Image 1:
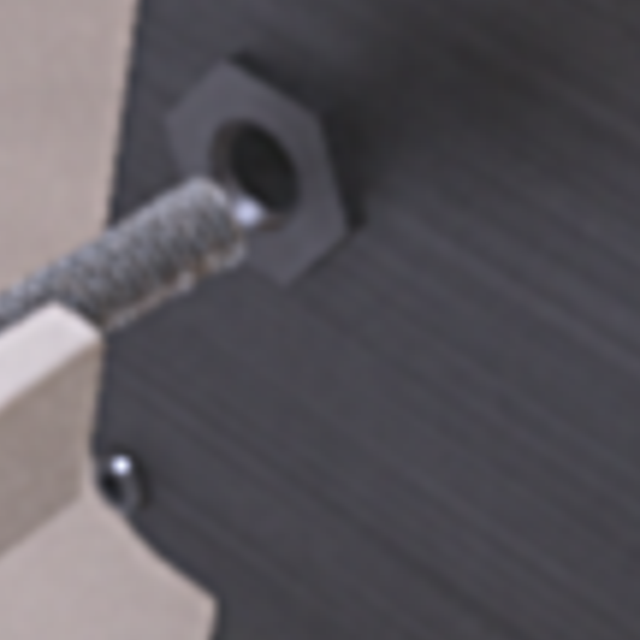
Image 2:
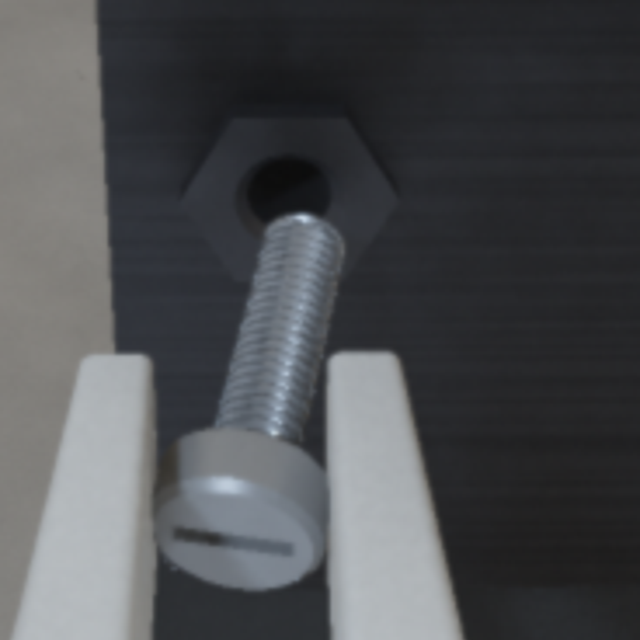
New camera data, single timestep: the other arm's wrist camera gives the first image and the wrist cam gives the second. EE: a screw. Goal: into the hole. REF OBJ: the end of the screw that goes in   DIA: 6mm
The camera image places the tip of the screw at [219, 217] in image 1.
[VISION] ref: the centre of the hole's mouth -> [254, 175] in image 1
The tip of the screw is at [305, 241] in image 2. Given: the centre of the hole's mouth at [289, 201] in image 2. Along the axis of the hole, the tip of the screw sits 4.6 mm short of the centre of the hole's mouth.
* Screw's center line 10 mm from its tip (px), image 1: [95, 289]
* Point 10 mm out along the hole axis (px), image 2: [291, 276]
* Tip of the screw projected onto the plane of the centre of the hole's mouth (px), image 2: [304, 208]
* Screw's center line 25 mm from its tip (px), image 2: [236, 527]
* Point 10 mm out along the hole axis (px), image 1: [153, 234]

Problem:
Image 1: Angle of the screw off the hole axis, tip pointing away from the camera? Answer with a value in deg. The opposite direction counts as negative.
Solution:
-18

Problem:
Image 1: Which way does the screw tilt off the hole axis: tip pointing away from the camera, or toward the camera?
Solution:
Toward
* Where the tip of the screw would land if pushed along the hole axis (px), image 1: [265, 190]
